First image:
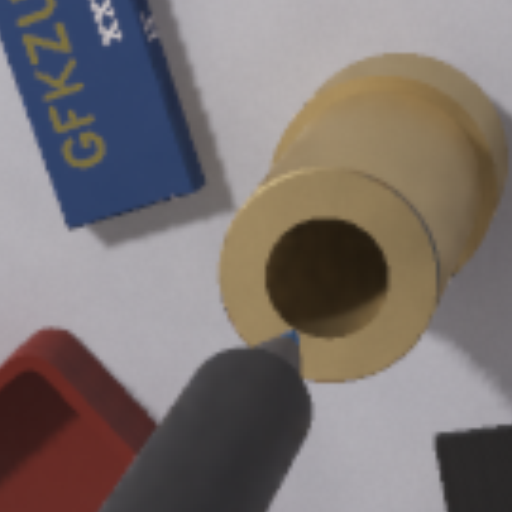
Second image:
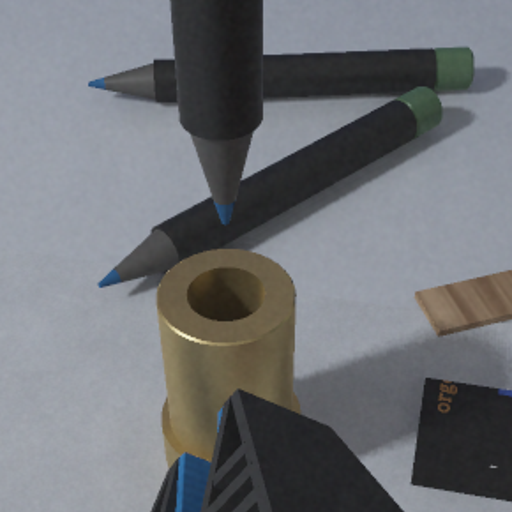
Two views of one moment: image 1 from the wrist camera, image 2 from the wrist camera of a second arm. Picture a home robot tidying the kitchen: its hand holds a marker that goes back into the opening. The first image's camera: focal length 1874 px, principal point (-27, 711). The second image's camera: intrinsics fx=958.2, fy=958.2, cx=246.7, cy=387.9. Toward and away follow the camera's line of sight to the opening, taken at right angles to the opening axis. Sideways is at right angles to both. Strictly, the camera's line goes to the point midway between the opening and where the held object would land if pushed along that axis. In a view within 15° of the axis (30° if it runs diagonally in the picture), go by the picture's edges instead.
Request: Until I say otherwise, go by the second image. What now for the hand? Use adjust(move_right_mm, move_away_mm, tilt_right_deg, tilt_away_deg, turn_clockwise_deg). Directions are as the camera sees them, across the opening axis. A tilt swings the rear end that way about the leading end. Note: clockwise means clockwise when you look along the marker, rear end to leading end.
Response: adjust(-0.5, 0.6, 0, 0, 0)
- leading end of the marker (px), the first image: (292, 335)
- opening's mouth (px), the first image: (326, 279)
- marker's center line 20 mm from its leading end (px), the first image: (253, 400)
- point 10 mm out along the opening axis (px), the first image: (309, 306)
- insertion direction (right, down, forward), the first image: [0.35, -0.51, 0.79]
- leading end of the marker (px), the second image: (225, 222)
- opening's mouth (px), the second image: (225, 293)
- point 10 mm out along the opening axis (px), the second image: (224, 254)
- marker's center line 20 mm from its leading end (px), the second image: (221, 127)
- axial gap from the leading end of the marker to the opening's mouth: 18 mm
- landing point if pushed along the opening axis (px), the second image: (228, 295)
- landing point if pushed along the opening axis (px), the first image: (324, 284)
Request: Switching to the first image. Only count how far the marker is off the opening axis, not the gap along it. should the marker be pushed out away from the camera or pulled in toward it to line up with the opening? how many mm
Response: pulled in toward the camera, 1 mm
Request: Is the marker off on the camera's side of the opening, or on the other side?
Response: the other side
